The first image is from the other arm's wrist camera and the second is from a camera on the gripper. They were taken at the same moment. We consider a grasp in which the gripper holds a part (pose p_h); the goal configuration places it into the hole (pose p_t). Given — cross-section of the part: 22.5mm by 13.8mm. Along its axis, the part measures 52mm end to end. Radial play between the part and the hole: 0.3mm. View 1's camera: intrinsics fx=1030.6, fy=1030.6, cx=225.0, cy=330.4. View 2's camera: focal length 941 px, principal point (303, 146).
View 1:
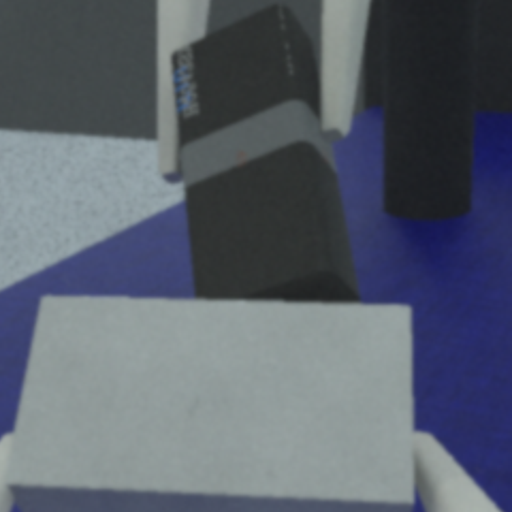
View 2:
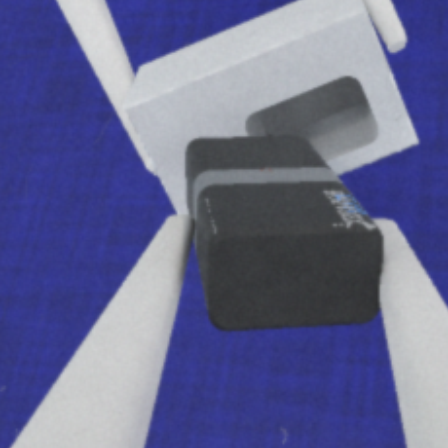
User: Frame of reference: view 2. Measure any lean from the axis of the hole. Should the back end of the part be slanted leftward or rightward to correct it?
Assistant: It should be slanted leftward.

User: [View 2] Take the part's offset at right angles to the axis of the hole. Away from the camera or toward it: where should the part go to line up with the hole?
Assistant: Toward it

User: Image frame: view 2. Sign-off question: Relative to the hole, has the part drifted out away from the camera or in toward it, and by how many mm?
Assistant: Out away from the camera, 5 mm

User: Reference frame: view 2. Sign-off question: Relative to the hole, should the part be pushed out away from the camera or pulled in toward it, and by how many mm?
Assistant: In toward the camera, 5 mm

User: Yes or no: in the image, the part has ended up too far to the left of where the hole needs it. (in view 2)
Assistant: Yes

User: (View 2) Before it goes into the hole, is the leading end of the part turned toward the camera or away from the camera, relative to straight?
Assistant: away

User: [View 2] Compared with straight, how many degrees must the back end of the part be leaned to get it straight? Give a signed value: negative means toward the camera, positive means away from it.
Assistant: +7°

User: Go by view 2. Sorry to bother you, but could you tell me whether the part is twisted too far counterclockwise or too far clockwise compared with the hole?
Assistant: Clockwise
